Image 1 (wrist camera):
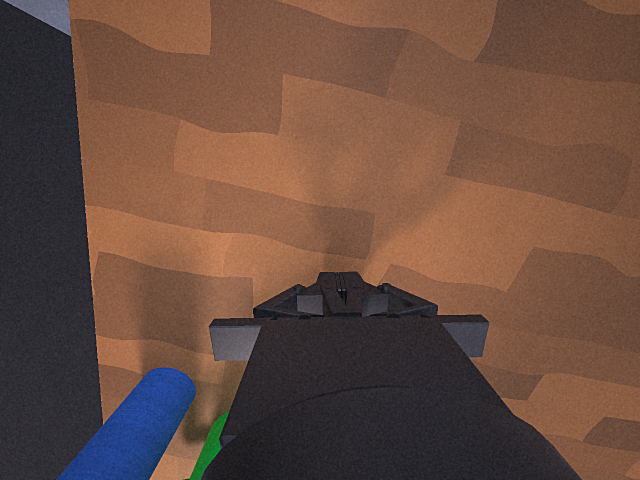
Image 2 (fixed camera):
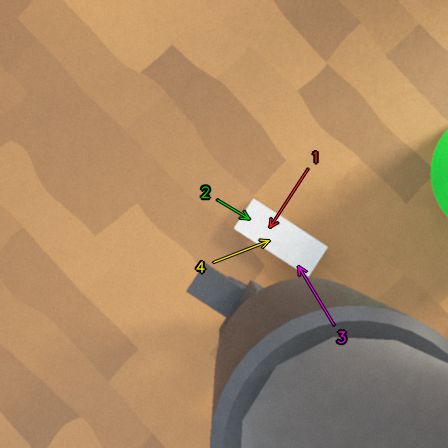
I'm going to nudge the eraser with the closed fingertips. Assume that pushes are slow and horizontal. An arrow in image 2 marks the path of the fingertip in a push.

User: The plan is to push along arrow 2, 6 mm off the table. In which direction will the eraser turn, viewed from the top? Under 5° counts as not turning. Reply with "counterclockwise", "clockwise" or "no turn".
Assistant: no turn
